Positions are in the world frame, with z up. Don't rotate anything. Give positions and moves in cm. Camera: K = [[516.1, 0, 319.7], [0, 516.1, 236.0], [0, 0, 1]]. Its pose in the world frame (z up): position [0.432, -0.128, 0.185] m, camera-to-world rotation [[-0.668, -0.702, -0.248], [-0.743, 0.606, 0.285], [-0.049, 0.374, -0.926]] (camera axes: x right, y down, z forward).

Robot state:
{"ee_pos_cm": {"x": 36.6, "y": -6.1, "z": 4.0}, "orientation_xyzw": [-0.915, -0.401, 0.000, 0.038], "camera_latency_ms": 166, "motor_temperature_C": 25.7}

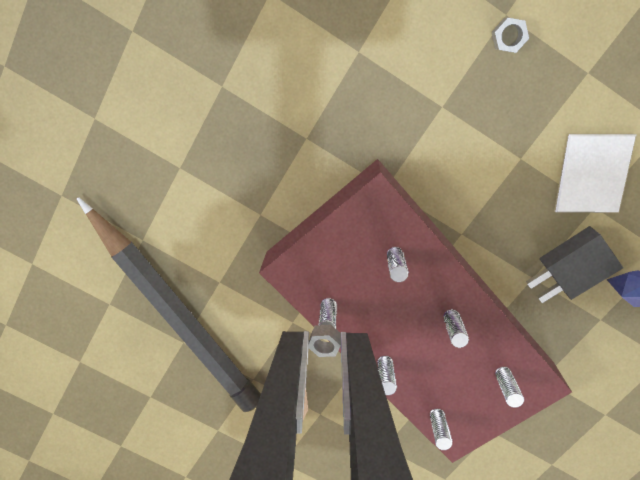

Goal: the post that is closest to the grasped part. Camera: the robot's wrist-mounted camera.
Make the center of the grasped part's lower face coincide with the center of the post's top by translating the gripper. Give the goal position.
{"x": 36.6, "y": -6.1, "z": 3.6}

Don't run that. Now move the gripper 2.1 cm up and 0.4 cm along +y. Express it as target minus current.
{"x": 0.0, "y": 0.4, "z": 2.1}

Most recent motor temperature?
25.7 C
